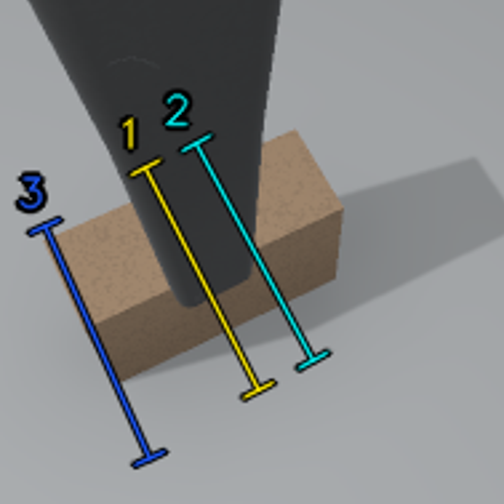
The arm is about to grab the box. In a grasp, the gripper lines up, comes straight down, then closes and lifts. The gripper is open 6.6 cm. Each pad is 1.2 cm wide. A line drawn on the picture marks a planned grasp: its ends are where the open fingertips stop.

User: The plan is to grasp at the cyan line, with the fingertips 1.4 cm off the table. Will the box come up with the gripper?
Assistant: Yes
